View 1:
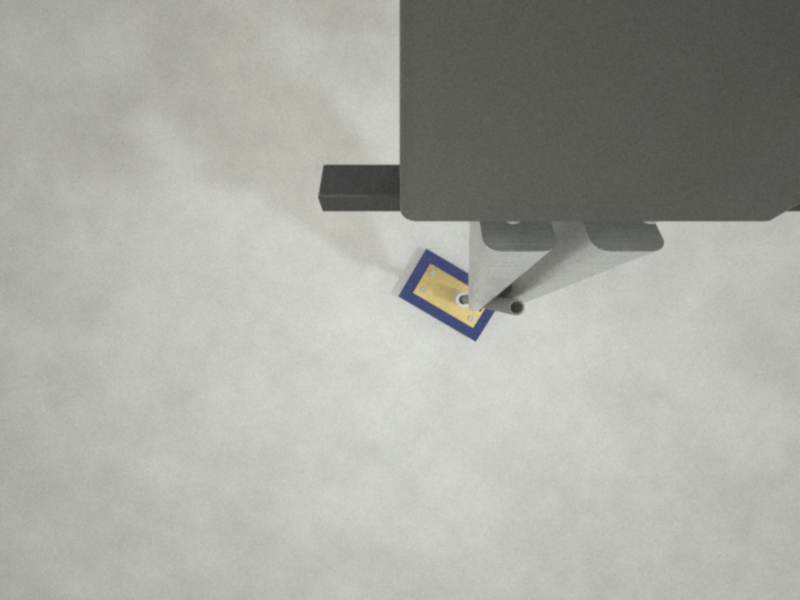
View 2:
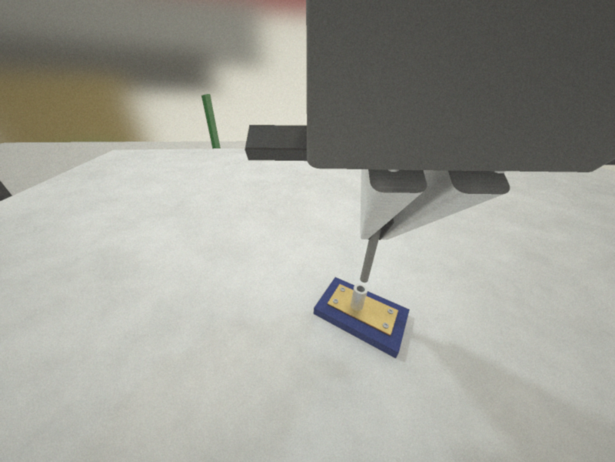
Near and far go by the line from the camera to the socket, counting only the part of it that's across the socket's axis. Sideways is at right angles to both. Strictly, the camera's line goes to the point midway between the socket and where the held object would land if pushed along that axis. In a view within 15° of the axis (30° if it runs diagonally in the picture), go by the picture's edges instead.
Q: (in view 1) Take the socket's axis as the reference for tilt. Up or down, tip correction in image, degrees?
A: Up 2°

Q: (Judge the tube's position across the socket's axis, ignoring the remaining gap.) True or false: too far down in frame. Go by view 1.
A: False

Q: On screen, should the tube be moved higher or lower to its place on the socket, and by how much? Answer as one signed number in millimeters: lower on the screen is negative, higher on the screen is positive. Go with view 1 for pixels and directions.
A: -1 mm
